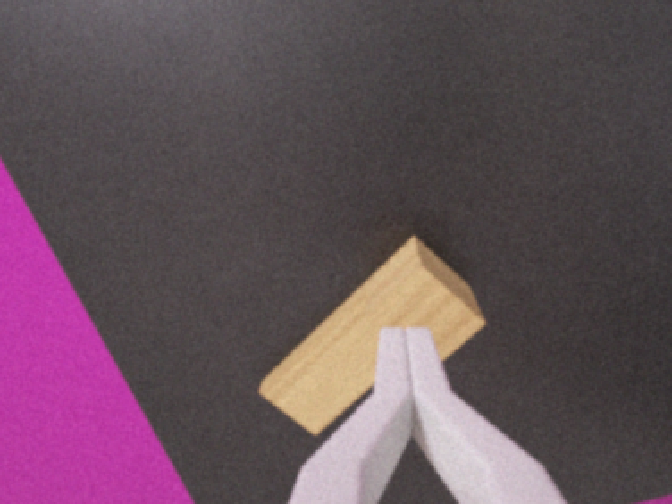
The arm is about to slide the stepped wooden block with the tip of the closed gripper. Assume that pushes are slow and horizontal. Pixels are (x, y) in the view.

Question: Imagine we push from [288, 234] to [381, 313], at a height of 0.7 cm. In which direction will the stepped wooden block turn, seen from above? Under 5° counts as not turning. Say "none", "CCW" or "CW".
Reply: none
